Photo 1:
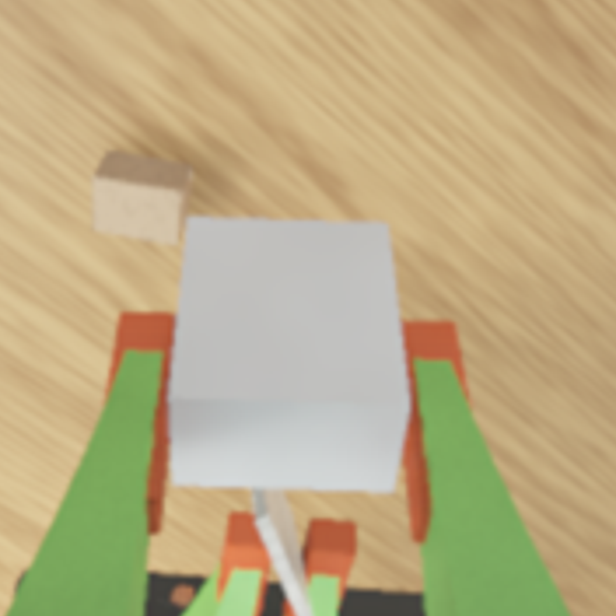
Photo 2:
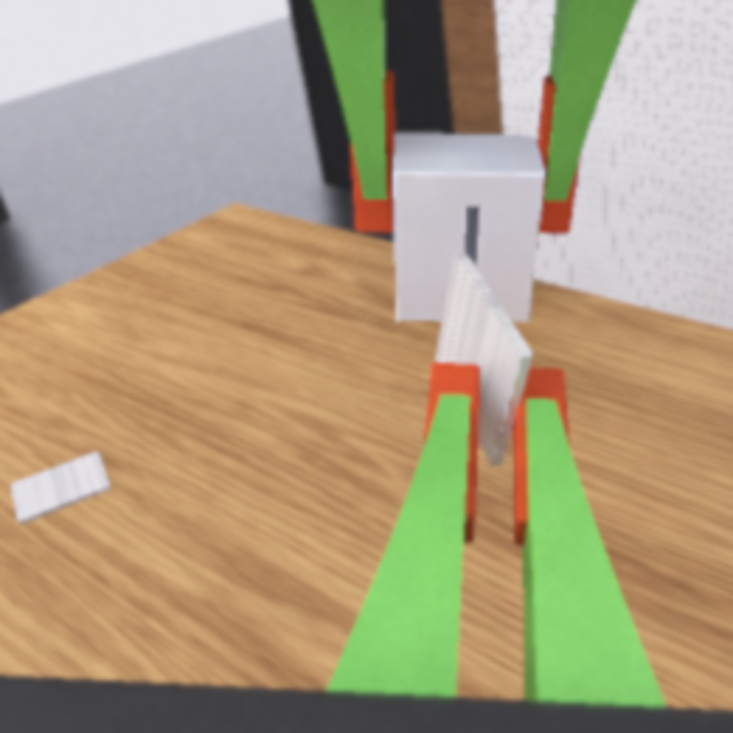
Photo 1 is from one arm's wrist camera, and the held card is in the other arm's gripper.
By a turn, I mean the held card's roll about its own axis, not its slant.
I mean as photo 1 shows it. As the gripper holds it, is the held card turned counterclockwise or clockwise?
Counterclockwise
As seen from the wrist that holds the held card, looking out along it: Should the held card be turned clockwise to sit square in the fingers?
No
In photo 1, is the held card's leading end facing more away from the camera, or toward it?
Toward
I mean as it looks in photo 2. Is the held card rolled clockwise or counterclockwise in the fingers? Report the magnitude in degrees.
Clockwise, 8.5°
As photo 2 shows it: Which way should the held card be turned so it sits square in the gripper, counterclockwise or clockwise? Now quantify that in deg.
Counterclockwise, 8.5°
